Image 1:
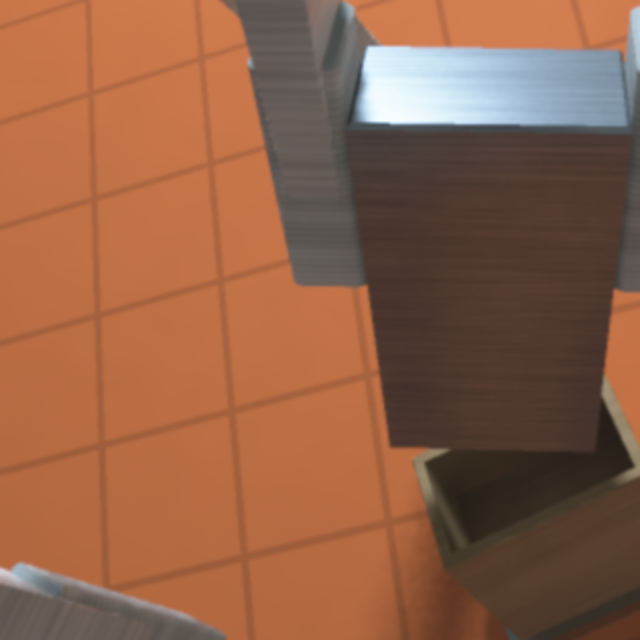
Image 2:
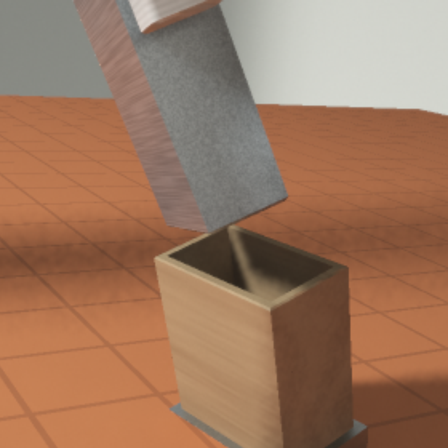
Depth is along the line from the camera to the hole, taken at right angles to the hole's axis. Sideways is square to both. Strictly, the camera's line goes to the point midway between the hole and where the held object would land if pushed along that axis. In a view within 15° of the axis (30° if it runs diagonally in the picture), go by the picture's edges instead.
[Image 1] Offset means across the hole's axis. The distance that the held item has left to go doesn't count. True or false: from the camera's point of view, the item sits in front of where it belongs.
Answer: False
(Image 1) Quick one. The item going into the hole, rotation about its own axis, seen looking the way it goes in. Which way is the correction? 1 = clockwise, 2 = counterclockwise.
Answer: 2
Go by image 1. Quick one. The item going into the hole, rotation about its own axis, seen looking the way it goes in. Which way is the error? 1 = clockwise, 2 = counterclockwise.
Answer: 1
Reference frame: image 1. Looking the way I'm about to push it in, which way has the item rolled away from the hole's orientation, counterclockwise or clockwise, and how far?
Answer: Clockwise, 19°.
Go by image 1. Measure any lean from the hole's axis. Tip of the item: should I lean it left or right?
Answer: Right.
